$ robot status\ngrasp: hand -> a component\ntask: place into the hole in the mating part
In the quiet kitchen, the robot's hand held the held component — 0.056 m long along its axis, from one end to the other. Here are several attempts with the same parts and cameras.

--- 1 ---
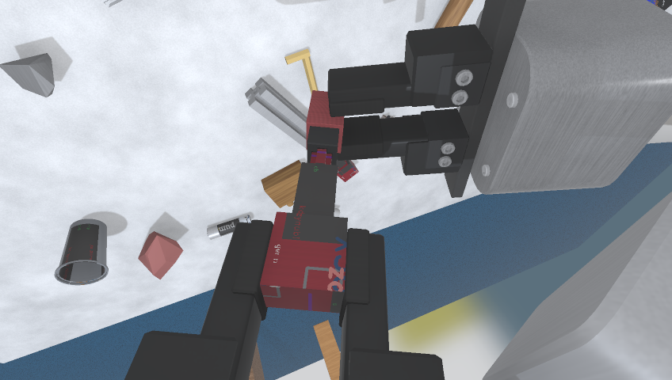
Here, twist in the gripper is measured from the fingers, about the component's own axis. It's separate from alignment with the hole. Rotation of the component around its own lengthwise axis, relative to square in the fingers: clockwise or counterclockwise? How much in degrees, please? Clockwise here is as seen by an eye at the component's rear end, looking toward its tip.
0.0°
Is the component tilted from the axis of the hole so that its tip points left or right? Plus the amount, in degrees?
0.0°
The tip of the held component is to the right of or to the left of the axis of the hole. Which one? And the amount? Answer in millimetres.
0 mm
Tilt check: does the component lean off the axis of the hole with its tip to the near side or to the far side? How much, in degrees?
0.0°
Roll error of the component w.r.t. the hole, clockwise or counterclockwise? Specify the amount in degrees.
0.0°

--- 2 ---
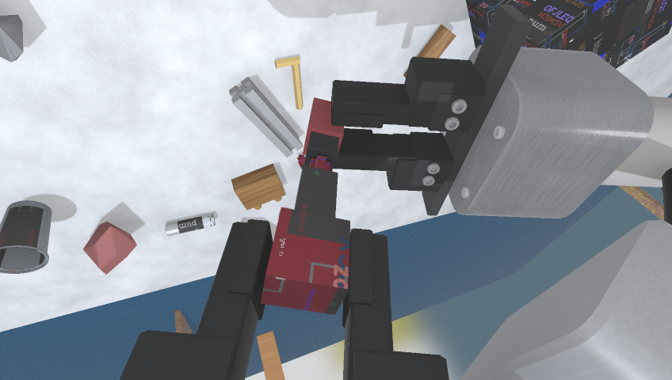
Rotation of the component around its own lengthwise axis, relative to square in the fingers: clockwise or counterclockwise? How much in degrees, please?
clockwise, 10.1°
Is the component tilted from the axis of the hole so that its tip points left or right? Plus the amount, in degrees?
left, 0.2°
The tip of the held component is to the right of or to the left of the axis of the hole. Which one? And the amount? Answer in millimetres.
0 mm
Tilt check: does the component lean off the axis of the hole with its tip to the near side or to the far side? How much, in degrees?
far side, 3.1°
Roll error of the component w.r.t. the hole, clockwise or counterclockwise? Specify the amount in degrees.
clockwise, 0.6°

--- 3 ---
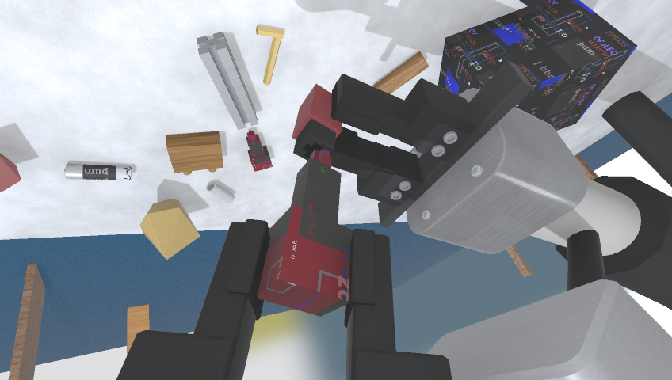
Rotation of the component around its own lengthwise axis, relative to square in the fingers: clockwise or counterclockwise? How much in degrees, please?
clockwise, 30.1°
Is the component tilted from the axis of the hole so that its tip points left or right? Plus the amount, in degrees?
left, 0.3°
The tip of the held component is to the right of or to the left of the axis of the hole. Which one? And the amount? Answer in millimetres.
right, 3 mm
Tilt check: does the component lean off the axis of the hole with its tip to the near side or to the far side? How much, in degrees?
near side, 2.4°
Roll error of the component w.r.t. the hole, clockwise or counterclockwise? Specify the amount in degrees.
counterclockwise, 0.2°

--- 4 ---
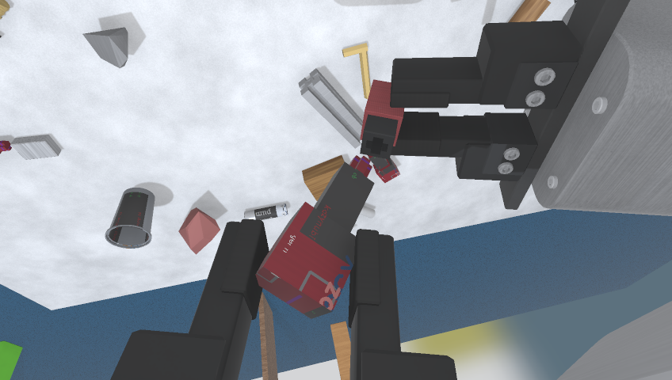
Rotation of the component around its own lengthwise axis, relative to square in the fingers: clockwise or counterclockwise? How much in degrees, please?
clockwise, 23.4°
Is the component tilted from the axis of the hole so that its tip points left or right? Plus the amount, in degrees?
right, 11.0°
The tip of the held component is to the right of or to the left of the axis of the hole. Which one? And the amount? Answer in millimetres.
left, 4 mm
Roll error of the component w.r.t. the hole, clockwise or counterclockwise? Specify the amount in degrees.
clockwise, 23.6°

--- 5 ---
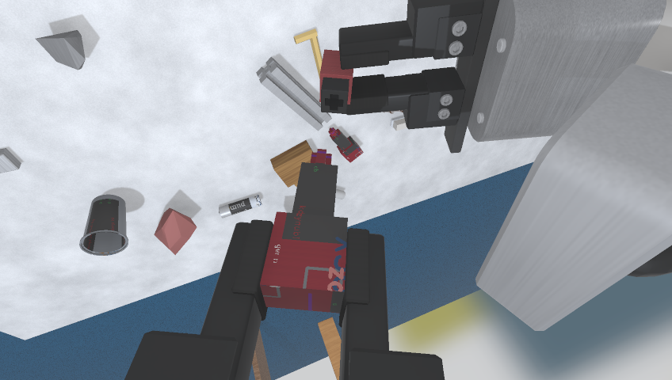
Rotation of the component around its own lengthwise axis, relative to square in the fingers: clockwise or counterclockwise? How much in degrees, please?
0.0°
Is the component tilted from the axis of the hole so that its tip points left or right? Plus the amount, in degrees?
0.0°
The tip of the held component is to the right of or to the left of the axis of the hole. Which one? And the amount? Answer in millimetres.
left, 2 mm
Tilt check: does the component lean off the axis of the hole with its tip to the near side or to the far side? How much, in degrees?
0.0°
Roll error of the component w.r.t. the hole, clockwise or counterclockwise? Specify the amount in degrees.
clockwise, 0.7°

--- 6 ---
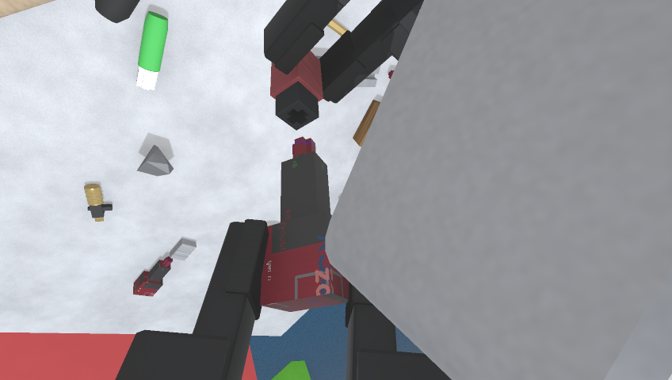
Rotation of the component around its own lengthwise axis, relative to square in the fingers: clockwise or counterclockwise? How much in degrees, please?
counterclockwise, 27.3°
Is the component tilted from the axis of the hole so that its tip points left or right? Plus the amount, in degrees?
right, 0.1°
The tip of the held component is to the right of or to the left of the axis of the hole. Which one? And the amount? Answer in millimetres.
right, 2 mm
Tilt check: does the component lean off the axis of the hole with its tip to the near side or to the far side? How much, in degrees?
far side, 0.1°
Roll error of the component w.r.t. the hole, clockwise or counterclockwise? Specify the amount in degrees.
clockwise, 11.6°

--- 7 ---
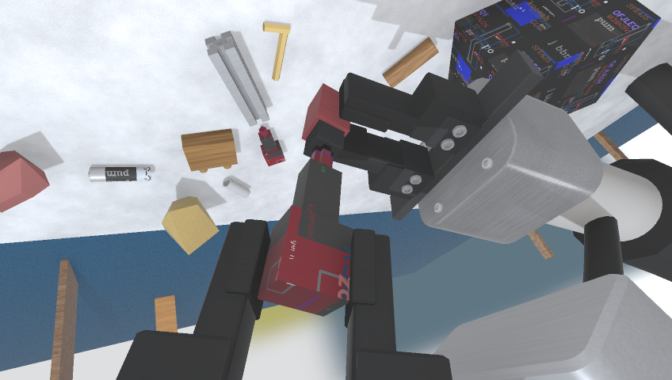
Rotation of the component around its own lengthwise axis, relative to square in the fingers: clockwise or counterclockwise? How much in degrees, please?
clockwise, 27.0°
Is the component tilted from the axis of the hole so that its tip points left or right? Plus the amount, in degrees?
right, 0.2°
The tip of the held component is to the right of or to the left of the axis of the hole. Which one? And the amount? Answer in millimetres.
0 mm
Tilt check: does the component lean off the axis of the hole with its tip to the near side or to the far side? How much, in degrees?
near side, 0.1°
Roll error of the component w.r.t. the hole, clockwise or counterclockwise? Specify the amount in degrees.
0.0°
